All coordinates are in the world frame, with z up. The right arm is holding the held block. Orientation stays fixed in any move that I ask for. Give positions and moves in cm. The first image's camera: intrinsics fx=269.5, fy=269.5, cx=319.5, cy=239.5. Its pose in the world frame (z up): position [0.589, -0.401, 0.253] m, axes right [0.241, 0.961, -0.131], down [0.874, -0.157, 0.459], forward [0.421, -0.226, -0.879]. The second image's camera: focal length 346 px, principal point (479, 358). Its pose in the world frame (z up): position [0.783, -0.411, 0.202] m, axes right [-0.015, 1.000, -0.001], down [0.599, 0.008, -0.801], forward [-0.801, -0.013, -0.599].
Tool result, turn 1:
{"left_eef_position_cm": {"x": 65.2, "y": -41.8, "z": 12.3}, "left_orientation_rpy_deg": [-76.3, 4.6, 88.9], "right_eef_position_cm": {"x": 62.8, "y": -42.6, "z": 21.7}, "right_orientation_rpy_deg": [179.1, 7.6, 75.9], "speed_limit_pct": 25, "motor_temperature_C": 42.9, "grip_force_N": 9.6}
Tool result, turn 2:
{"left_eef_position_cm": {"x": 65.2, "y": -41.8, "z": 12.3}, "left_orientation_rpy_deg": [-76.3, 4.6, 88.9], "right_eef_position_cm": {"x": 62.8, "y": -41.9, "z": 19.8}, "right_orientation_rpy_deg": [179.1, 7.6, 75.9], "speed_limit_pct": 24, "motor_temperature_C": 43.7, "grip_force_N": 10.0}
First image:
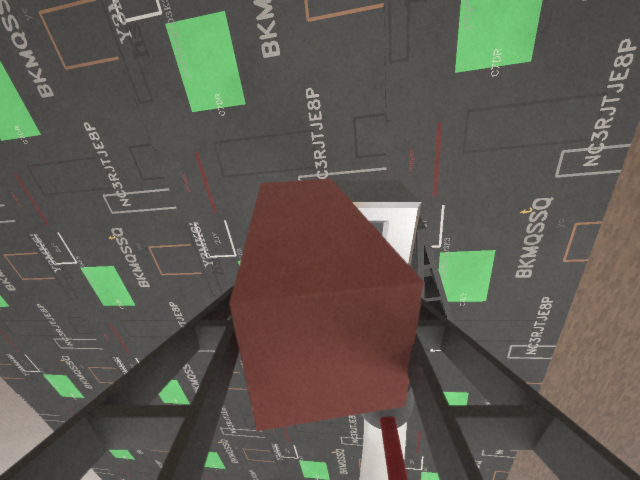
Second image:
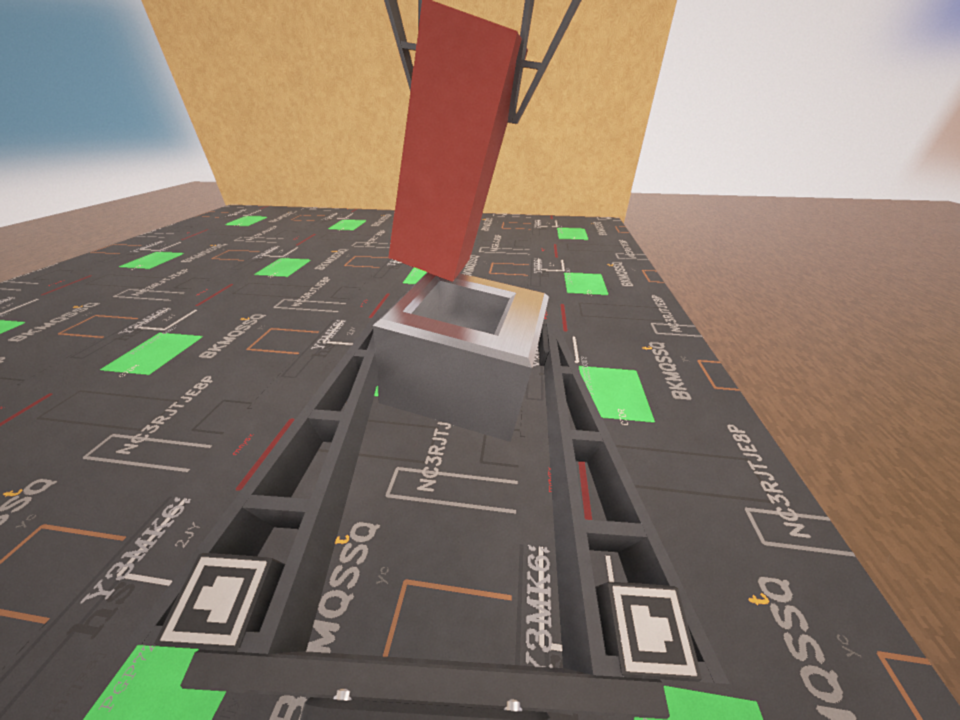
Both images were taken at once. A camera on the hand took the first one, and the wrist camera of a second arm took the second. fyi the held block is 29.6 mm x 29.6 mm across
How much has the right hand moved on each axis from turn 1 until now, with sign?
{"x": 0.0, "y": 0.7, "z": -1.9}
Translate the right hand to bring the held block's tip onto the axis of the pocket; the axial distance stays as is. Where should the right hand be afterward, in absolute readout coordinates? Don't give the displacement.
{"x": 65.6, "y": -40.2, "z": 19.5}
